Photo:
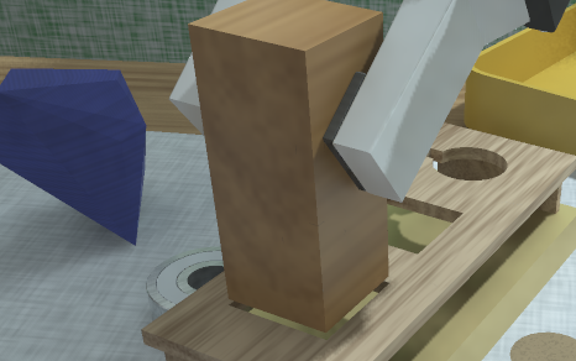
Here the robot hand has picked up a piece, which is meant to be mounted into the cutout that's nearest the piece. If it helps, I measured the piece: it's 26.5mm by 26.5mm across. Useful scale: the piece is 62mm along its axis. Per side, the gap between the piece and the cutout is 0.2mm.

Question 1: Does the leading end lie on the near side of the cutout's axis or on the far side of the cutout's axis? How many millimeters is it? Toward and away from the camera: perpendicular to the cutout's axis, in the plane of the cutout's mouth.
0 mm
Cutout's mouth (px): (311, 293)
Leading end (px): (310, 287)
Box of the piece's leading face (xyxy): [228, 247, 388, 333]
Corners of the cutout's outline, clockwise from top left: (228, 305), (297, 253), (389, 282), (326, 340)
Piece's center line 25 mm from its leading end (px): (302, 191)
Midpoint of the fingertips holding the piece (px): (286, 150)
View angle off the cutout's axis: 56.6°
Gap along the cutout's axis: 2 mm
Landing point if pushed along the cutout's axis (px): (311, 293)
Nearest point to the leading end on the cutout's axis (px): (310, 287)
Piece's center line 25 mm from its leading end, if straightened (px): (303, 191)
